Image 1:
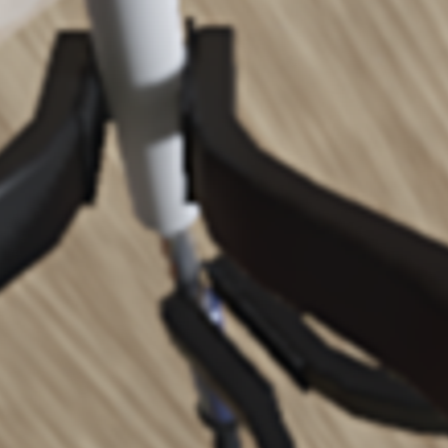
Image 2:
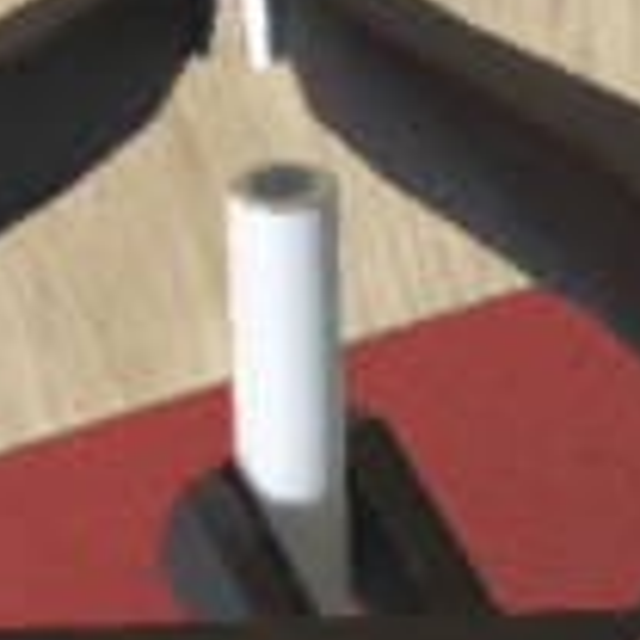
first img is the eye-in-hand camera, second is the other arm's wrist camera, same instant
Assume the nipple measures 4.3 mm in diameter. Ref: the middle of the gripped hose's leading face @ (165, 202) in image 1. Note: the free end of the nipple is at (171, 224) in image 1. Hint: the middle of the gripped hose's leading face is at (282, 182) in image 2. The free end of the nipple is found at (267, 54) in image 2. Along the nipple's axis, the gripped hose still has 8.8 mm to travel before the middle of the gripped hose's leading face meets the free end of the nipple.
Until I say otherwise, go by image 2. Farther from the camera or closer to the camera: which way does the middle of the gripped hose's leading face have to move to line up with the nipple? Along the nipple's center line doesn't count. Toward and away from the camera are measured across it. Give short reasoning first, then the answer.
Image 2: leading end at (282, 182), nipple at (267, 54)
Image 1: leading end at (165, 202), nipple at (171, 224)
Let g be the gap along the axis, d the offset away from image 2's camera, and s the offset to the right in image 2
s ≈ 0.4 mm
In image 2 it looks 8.4 mm out along the axis: 0.89 g - 0.45 d = 8.4
In image 1 it looks 2.4 mm out along the axis: 0.41 g + 0.86 d - 0.3 s = 2.4
Solving: g = 8.8 mm, d = -1.3 mm
=> farther
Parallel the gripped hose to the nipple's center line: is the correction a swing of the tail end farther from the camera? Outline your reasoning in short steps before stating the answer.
Leading end at (282, 182)
20 mm back along its center line: (291, 449)
If it were straight, that would be at (297, 440)
The difference has a component of 8.6 px closer to the camera
At about 9.32 px/mm, that's 8.6 / 9.32 = 0.9 mm
Its tail end leans asin(0.9 / 20) = 3° that way, so its leading end points farther from the camera
=> yes
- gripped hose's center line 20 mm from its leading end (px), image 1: (150, 118)
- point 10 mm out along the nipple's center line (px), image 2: (275, 189)
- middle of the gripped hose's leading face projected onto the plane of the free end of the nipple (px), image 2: (274, 62)
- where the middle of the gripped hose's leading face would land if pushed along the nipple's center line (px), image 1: (174, 235)
